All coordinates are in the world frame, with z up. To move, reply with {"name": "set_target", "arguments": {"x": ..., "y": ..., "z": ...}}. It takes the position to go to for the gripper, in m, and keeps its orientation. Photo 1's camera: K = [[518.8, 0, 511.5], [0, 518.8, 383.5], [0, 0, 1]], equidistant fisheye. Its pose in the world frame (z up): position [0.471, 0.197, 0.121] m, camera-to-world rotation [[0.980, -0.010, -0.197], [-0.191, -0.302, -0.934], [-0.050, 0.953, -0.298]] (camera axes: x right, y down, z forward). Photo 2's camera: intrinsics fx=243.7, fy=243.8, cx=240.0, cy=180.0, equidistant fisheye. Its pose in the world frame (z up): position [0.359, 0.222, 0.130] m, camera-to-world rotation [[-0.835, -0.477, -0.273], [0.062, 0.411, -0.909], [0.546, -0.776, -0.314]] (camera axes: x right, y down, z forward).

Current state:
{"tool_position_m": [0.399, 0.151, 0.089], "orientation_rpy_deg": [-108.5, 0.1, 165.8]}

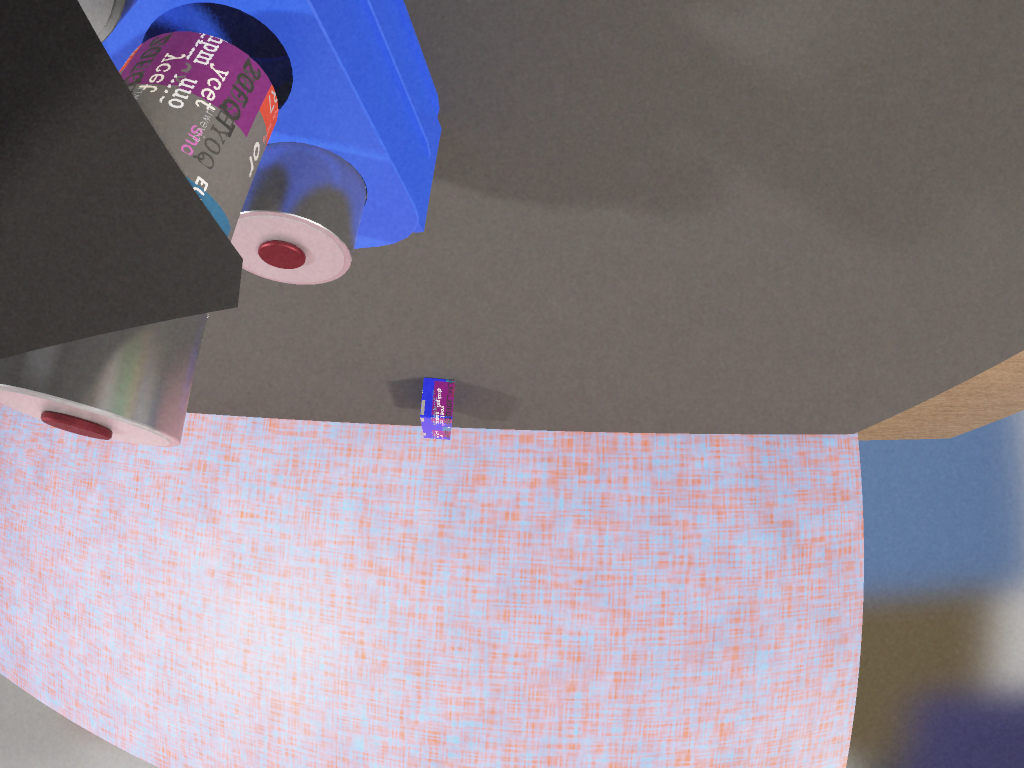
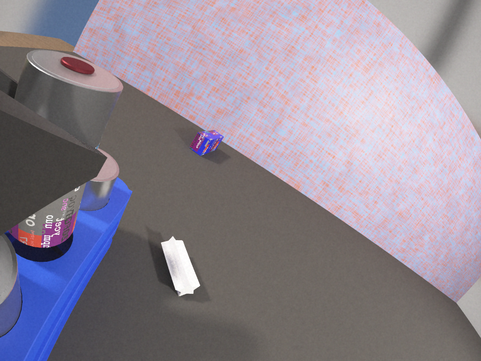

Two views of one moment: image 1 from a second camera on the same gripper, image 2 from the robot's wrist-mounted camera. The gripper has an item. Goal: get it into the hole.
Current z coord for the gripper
0.089
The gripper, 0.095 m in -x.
{"name": "set_target", "arguments": {"x": 0.304, "y": 0.151, "z": 0.089}}
